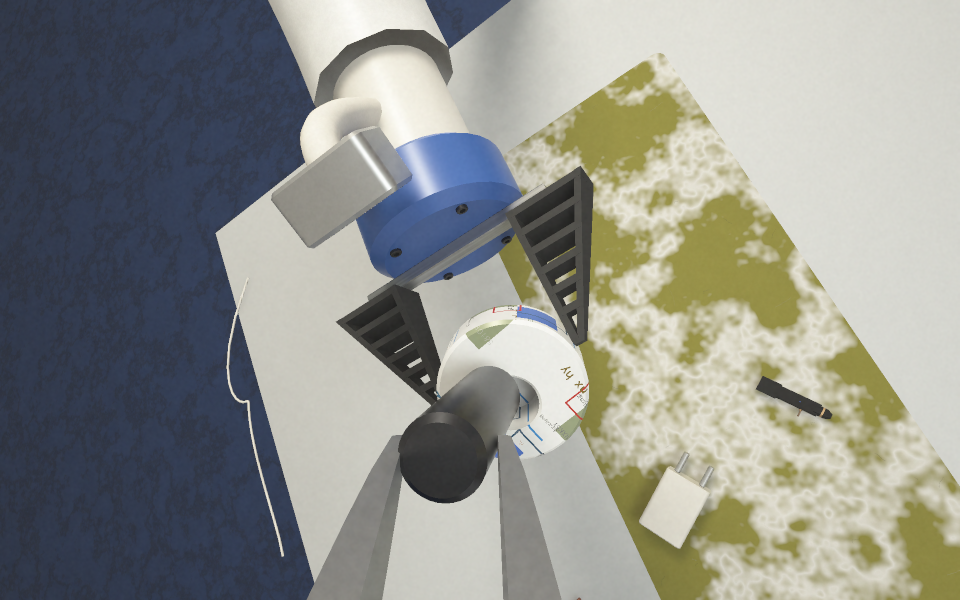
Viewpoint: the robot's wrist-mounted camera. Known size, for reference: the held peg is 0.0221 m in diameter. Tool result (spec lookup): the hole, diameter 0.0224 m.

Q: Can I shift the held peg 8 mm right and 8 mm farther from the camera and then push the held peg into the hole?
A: Not yet. Swing the held peg's tail end 7 deg right and 12 deg farther from the camera, pivoting on its tip. Then make that move, and push it straight in.
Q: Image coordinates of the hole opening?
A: (509,405)
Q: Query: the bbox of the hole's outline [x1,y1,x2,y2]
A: [480, 377, 539, 431]
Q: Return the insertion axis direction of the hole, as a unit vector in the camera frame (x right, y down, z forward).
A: [0.08, -0.26, 0.96]
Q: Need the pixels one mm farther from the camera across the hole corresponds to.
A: 2.4
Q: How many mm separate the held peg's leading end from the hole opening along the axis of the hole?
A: 10 mm
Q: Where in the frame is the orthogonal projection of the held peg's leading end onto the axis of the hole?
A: (509,417)
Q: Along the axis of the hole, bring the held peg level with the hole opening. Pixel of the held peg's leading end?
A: (491,384)
